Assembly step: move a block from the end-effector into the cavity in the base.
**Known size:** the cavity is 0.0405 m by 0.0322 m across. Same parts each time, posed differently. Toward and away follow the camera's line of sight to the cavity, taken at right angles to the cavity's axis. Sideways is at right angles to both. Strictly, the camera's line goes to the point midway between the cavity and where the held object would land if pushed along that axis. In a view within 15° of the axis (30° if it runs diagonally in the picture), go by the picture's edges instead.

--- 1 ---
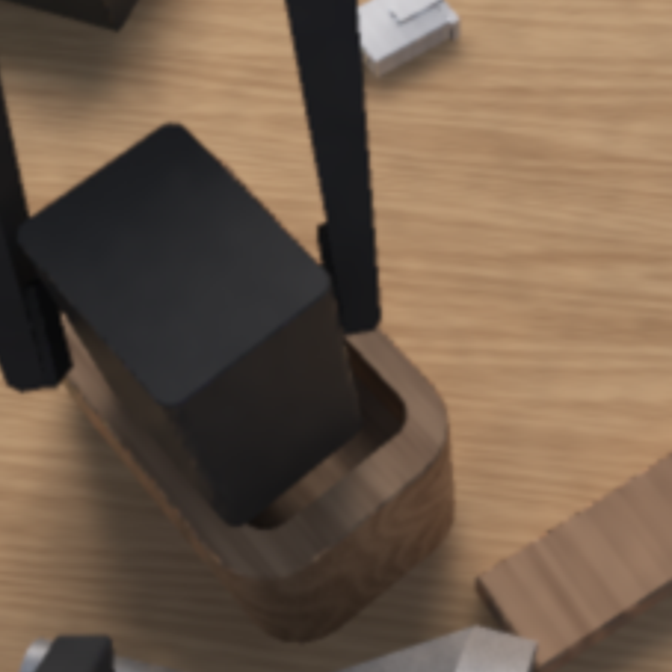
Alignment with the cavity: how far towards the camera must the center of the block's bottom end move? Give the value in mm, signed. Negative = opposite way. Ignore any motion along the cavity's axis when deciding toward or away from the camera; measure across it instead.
0.0
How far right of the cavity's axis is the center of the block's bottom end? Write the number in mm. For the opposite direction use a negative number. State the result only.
-5.2
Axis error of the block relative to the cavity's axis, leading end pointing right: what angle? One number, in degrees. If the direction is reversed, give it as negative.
0
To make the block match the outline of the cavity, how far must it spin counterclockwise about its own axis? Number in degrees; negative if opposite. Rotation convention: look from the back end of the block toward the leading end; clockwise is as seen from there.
-1

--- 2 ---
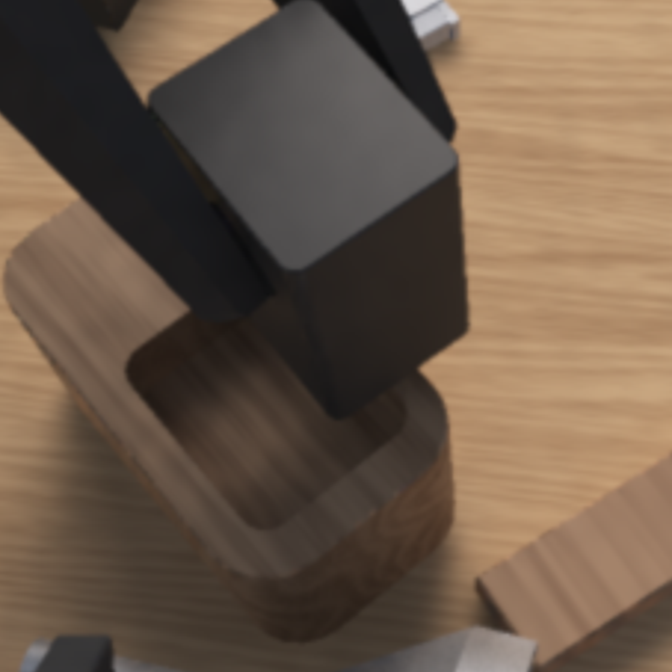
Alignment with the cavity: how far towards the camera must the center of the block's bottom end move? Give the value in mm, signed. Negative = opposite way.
8.8
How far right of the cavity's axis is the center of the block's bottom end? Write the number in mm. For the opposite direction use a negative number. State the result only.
16.2
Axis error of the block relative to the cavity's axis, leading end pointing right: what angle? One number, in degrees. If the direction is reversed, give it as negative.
1
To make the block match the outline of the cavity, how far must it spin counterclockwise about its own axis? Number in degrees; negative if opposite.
3

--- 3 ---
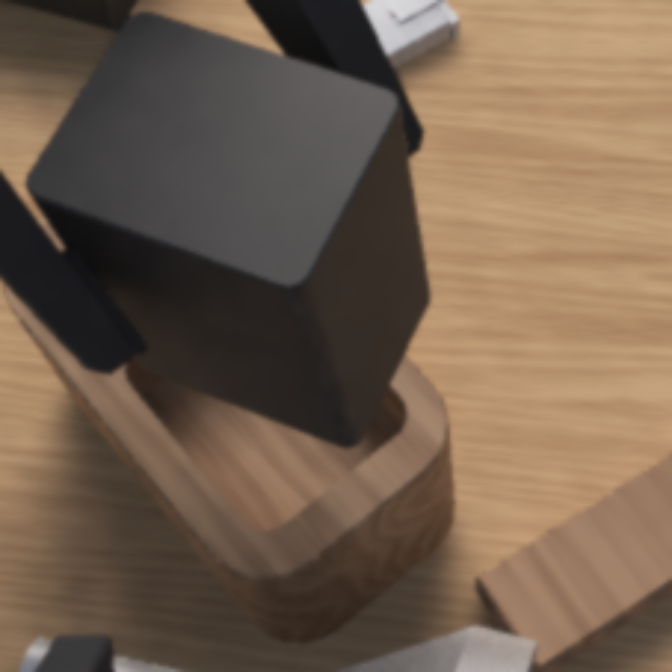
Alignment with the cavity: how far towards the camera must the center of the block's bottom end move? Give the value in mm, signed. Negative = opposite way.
-4.6
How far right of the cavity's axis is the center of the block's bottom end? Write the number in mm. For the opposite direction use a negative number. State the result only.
6.1
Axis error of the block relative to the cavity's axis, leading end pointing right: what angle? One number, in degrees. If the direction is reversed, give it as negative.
2
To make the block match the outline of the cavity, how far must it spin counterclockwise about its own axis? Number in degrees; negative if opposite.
-26

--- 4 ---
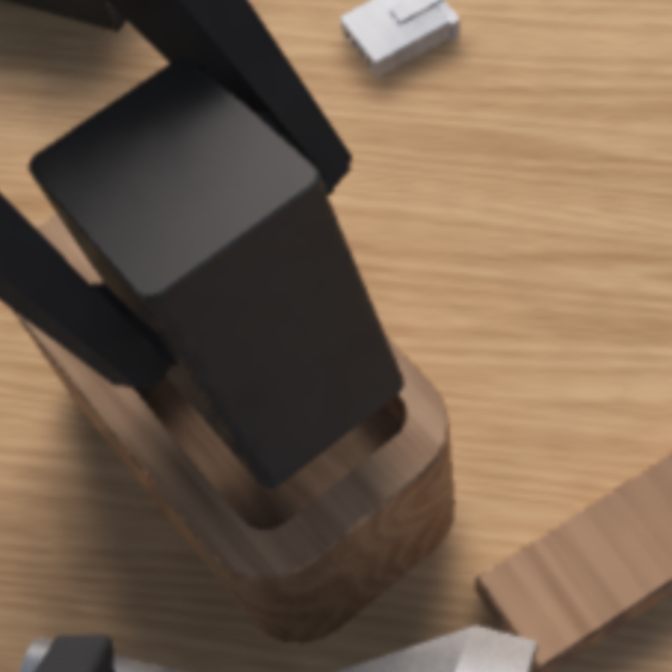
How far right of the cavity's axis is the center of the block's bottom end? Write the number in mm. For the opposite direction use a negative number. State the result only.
3.1
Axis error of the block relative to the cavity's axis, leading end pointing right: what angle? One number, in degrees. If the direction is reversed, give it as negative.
6
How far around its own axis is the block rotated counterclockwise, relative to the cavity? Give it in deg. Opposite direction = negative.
-1
